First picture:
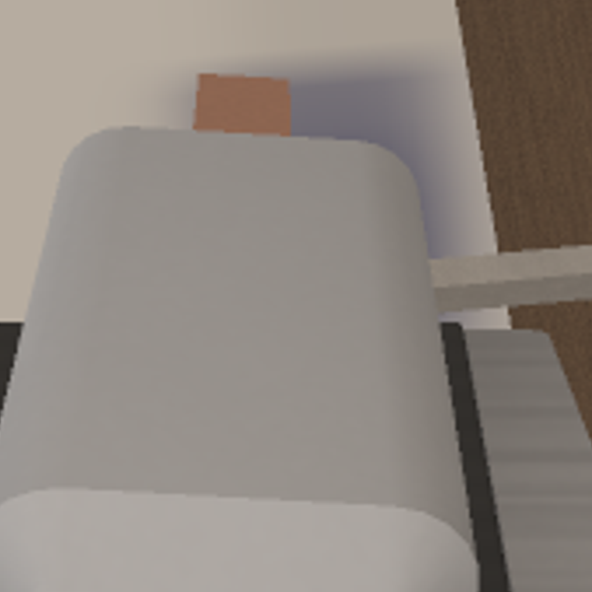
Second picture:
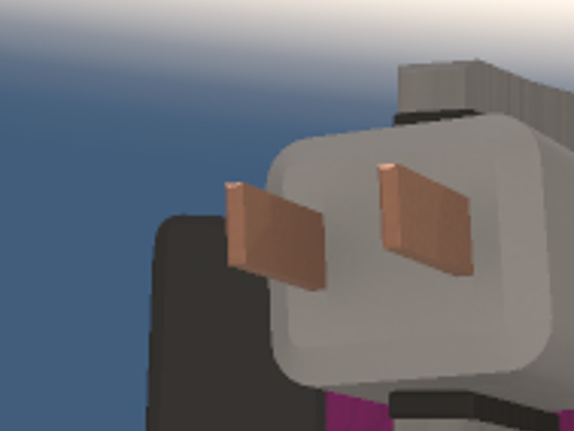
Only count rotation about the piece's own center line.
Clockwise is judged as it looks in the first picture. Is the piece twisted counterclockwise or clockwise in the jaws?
Clockwise

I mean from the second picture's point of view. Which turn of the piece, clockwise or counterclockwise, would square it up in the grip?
Clockwise

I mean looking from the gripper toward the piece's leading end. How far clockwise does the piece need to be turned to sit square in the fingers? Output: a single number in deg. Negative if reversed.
-4.0

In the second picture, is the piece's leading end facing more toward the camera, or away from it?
Toward

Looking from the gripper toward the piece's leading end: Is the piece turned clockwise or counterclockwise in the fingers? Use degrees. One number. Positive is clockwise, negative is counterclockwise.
4.0
